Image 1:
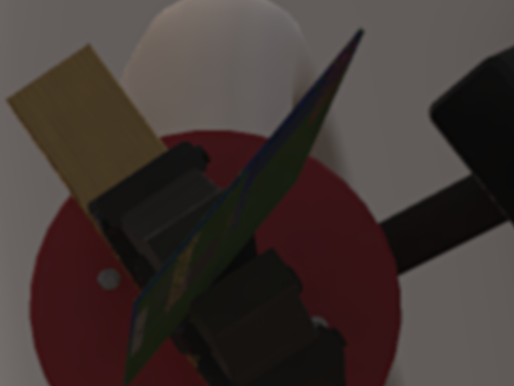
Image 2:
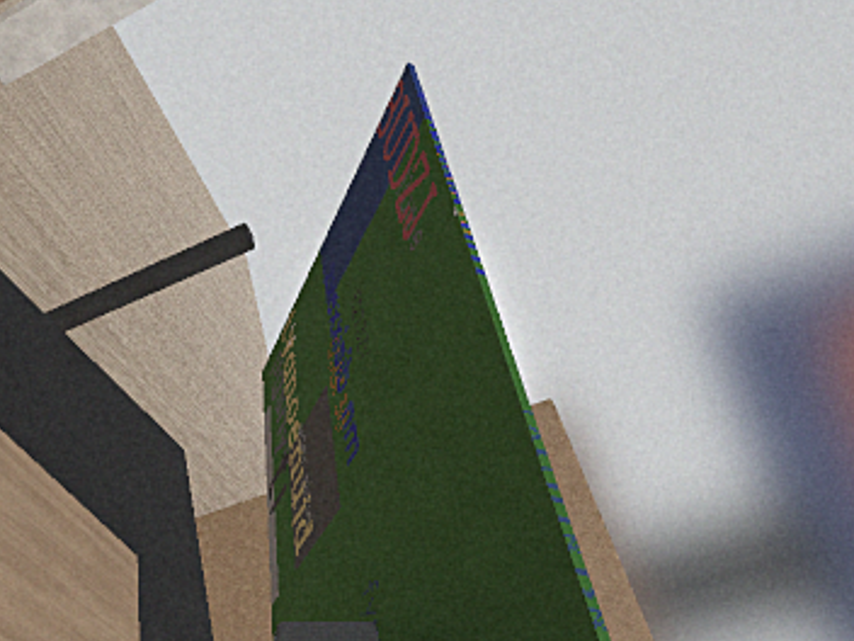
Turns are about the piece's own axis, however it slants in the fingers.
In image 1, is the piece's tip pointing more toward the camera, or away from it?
Toward

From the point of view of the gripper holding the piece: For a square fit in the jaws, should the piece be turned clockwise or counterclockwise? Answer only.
Counterclockwise

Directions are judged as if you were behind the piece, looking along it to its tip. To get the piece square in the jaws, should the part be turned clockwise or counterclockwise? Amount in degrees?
17 degrees counterclockwise

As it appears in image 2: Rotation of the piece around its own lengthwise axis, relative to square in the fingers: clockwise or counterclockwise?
Clockwise
